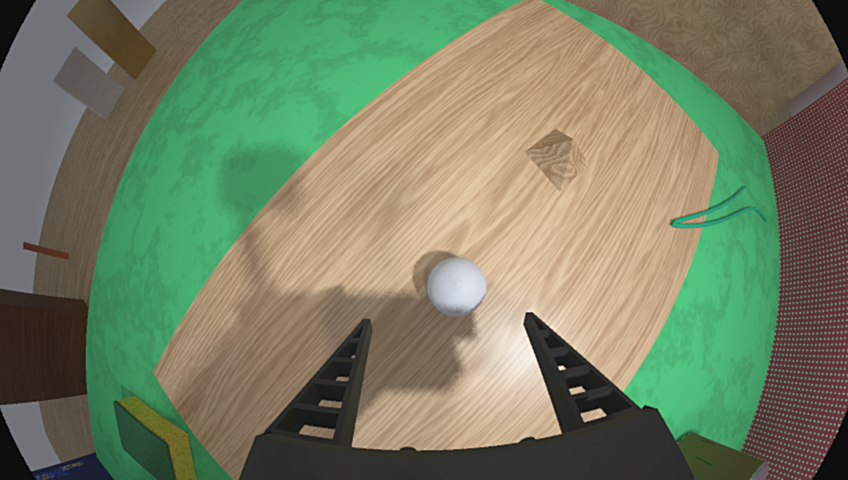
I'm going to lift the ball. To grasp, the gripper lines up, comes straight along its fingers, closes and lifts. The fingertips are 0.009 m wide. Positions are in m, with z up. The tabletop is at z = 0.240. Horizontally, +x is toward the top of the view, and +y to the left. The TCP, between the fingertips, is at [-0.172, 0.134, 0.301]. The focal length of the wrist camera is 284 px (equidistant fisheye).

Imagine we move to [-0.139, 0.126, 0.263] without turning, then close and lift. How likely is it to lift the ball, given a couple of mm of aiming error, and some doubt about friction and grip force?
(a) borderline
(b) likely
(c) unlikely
a

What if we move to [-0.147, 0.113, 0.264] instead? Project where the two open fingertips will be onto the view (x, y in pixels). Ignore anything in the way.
[415, 282] and [535, 277]
